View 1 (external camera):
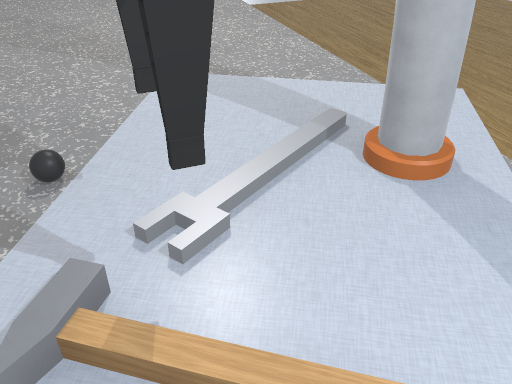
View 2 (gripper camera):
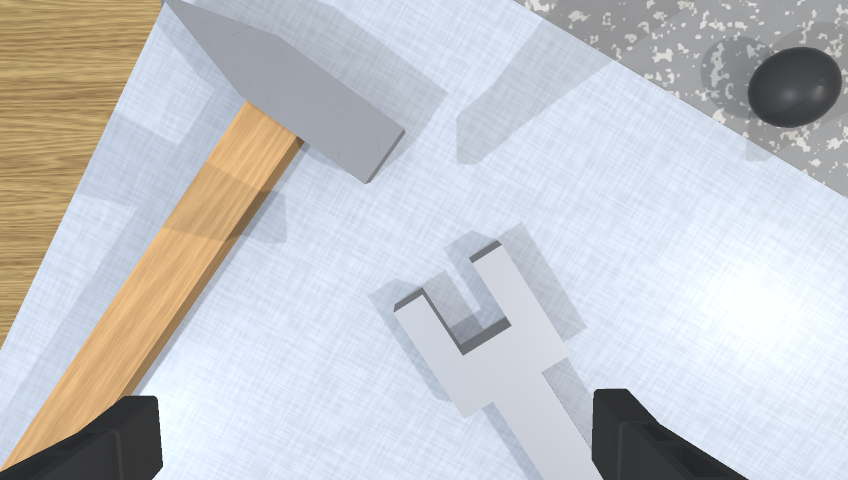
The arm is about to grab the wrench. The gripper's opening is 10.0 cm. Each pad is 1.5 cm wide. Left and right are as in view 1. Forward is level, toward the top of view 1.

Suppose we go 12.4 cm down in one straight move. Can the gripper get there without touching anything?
No
